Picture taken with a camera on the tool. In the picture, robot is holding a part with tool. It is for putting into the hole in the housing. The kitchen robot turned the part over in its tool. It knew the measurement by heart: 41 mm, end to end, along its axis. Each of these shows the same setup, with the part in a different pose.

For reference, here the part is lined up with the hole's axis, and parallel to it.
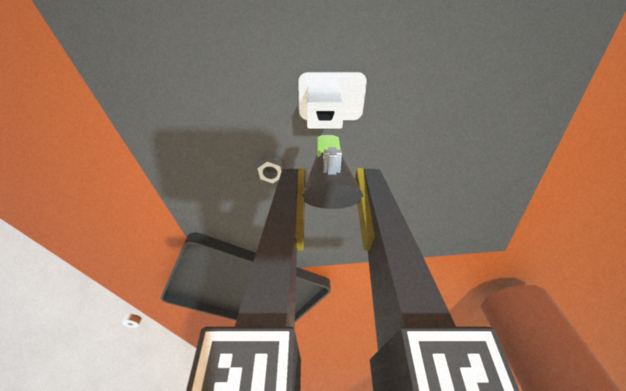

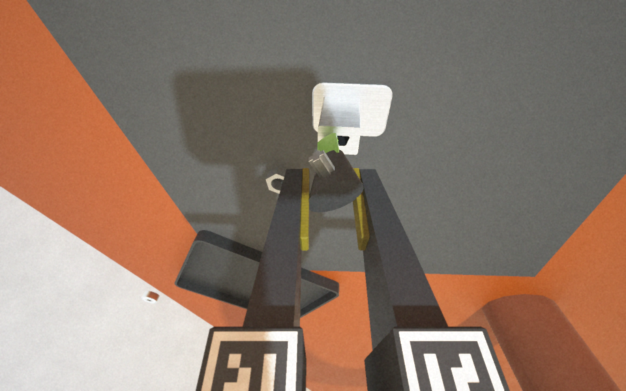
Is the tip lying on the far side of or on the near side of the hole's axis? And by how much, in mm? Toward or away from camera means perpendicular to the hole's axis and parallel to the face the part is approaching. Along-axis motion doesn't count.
1.2 mm to the near side

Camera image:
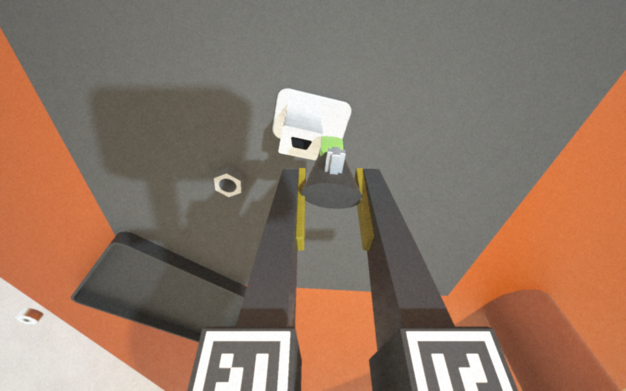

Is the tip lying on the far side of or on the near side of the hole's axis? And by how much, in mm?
3.1 mm to the near side

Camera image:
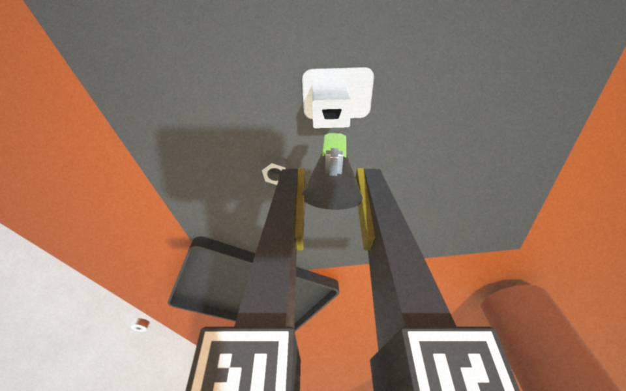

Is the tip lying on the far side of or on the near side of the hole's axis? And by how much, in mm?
2.2 mm to the far side
